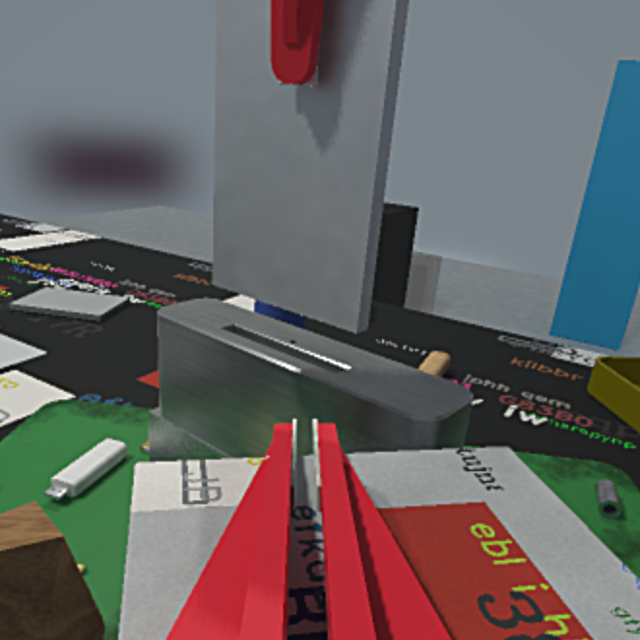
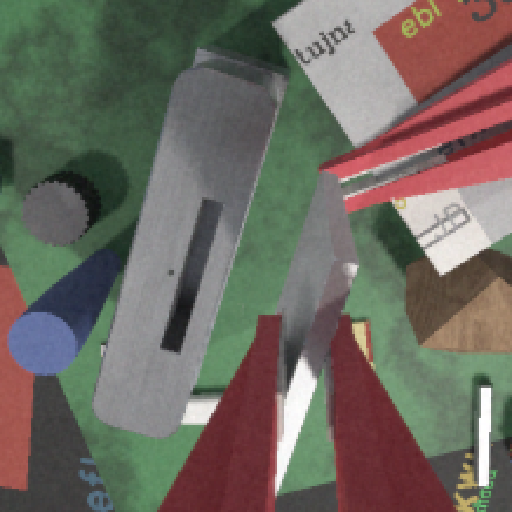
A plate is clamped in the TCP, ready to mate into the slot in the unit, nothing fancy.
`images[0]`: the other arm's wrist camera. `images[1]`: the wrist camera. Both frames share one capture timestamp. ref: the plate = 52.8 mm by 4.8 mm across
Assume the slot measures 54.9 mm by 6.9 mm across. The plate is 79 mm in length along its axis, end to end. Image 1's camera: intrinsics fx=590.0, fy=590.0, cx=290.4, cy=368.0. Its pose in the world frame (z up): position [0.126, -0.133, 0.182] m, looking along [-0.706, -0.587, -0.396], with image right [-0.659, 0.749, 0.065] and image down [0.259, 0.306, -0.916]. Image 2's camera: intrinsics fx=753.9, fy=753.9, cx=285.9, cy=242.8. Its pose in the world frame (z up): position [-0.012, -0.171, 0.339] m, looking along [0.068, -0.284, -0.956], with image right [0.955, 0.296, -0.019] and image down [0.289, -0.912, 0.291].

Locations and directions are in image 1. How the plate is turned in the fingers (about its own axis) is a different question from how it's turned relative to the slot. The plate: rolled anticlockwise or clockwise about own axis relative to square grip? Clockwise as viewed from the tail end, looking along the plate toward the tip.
Clockwise
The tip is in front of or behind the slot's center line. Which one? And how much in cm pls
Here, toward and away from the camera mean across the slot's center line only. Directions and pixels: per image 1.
In front, 4.0 cm
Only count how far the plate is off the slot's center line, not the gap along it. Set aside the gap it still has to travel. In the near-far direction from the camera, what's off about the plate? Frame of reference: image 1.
It's too near the camera.
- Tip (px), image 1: (283, 305)
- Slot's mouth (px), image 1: (280, 346)
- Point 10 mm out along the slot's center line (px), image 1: (282, 319)
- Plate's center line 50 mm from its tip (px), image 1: (296, 107)
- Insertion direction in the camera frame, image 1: [-0.06, 0.92, 0.40]
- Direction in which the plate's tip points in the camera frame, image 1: [-0.07, 0.91, 0.40]
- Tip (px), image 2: (301, 258)
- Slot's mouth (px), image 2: (190, 278)
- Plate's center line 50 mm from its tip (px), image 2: (301, 327)
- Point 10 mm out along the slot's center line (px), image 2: (186, 288)
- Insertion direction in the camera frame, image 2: [0.02, -0.29, 0.96]
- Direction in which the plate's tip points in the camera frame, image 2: [0.02, -0.29, 0.96]
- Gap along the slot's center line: 2.8 cm
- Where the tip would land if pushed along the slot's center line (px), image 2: (301, 232)
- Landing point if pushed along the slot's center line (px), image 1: (277, 395)
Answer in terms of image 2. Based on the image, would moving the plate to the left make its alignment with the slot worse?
No
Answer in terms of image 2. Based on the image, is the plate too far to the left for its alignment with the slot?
No
